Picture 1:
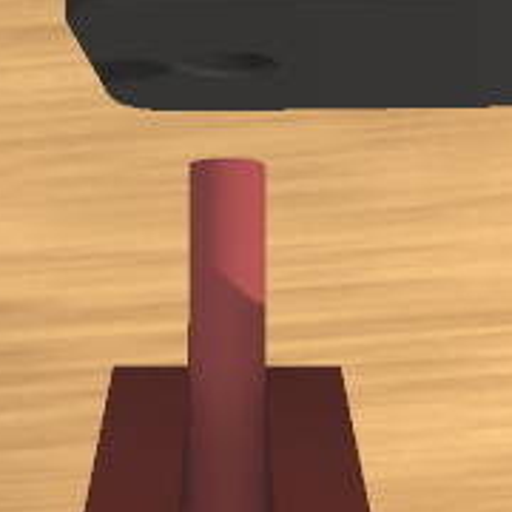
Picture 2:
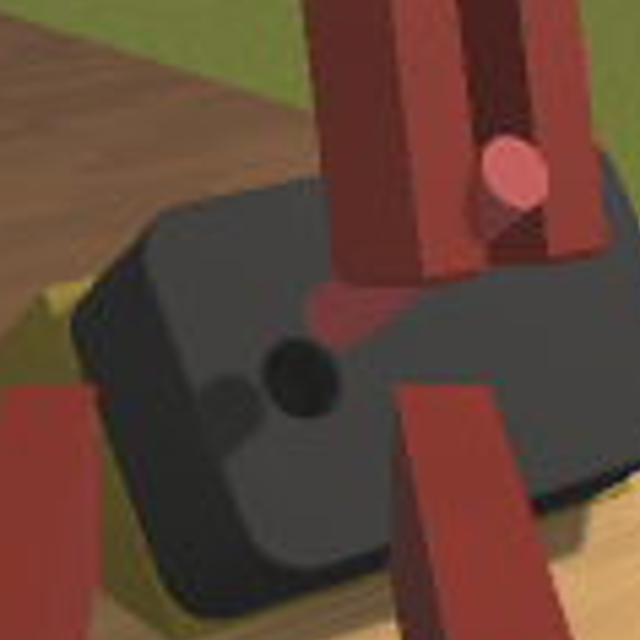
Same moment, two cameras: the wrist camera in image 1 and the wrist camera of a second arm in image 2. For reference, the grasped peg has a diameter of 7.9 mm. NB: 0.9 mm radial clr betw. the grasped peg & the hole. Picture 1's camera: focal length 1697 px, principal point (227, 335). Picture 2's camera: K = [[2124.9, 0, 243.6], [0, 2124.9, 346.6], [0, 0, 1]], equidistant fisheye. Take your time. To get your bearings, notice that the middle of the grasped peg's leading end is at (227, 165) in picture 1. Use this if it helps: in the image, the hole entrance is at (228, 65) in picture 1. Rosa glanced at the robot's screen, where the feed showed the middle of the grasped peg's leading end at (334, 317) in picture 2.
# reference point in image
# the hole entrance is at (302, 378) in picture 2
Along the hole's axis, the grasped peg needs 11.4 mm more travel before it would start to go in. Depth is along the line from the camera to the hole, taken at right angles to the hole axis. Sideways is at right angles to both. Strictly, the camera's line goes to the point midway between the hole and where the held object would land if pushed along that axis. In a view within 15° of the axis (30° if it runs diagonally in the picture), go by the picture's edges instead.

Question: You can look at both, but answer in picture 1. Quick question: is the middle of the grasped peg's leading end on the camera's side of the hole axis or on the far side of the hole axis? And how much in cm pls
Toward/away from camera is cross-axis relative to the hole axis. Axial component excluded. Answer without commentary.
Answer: Camera's side, 0.4 cm

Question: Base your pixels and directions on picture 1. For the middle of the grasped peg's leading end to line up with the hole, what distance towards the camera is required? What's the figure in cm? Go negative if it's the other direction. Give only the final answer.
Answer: -0.4

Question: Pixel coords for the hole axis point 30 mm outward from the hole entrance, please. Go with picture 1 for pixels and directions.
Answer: (228, 347)

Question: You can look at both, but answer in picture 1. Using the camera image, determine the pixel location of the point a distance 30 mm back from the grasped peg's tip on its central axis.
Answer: (227, 456)

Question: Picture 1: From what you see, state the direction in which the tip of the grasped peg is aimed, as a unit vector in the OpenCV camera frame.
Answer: [0.00, -1.00, 0.09]

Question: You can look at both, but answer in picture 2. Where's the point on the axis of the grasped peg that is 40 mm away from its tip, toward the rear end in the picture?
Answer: (513, 174)

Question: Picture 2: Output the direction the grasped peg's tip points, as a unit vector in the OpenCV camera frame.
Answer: [-0.41, 0.35, 0.84]

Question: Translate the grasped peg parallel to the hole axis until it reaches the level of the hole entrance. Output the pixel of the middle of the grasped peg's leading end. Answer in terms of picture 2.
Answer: (292, 351)

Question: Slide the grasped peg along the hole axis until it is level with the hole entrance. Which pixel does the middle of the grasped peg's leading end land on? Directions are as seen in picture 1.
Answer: (227, 56)

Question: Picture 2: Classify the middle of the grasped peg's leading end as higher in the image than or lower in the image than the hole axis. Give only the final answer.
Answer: Higher
